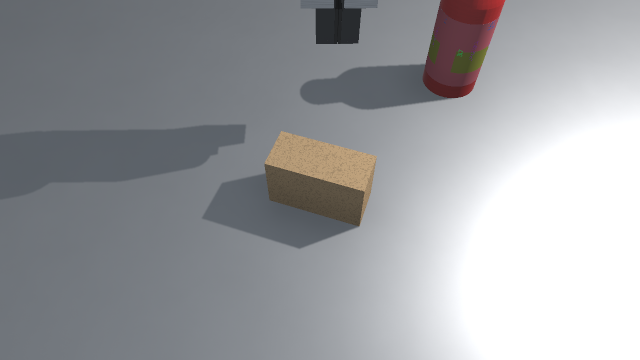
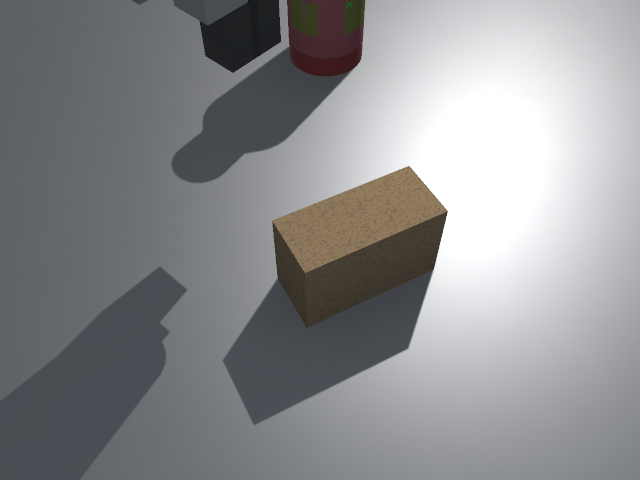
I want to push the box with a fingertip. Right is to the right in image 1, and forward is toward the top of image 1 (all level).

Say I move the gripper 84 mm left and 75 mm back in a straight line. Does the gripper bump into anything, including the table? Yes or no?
No
